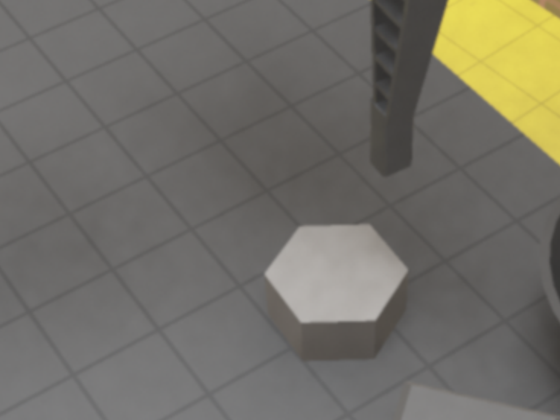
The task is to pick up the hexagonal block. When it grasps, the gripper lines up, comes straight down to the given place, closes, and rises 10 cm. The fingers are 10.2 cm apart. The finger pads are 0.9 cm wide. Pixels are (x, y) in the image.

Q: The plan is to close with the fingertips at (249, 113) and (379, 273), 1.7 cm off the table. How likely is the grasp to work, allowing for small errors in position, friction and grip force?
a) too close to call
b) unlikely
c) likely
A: b
